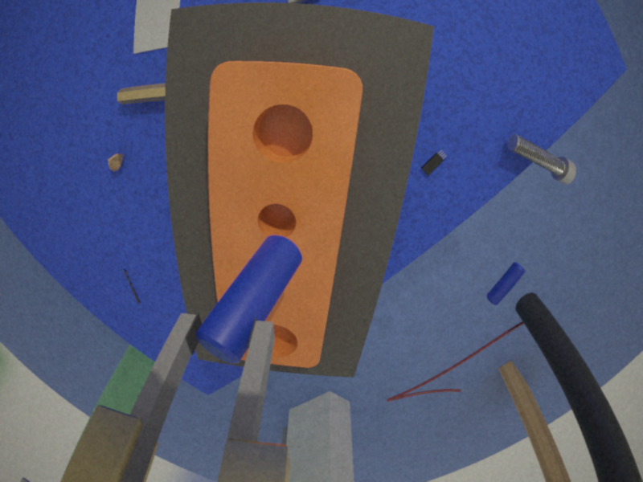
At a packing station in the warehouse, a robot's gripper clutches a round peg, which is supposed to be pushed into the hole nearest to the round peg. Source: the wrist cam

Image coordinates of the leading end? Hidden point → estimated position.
[285, 248]
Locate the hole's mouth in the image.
[276, 221]
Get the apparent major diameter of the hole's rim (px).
39
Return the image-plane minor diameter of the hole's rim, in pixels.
35
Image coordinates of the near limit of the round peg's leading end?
[286, 237]
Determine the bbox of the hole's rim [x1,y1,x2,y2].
[257, 203, 296, 239]
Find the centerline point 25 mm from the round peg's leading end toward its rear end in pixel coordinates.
[260, 284]
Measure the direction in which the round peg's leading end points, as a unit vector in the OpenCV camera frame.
[0.40, -0.66, 0.63]
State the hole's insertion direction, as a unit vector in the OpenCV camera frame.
[0.01, -0.48, 0.88]
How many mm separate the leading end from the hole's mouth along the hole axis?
22 mm
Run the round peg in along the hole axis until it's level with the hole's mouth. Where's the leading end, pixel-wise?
[289, 229]
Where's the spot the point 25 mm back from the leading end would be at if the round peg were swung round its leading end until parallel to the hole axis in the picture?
[278, 276]
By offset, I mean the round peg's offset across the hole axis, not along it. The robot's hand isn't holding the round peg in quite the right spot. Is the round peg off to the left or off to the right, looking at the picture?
It's off to the right.
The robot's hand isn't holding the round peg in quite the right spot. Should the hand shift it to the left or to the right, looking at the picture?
It should shift it to the left.
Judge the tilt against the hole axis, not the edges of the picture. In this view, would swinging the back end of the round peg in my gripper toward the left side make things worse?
Yes
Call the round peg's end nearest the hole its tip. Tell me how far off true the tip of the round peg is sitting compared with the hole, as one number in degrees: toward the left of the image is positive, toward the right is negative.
-17°
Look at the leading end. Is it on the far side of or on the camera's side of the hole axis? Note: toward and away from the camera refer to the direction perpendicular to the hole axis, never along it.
Far side
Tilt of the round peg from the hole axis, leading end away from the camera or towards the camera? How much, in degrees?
24° towards
